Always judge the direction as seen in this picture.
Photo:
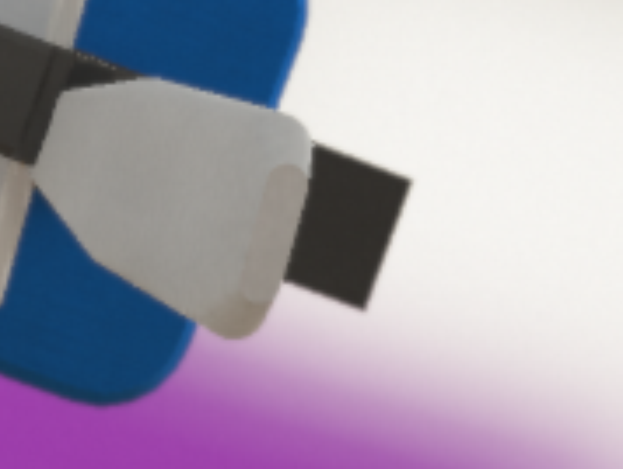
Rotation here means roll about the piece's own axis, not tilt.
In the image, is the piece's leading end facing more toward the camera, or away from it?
toward
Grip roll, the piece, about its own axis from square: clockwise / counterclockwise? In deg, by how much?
5° counterclockwise
